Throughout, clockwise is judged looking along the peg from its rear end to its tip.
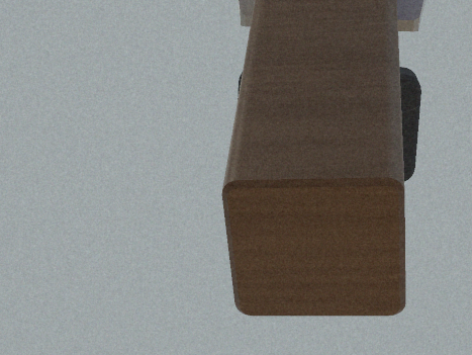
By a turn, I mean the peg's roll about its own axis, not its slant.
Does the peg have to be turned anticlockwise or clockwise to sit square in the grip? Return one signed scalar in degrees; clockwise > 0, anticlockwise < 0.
-4
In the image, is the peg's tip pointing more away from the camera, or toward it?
toward
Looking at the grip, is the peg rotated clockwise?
yes
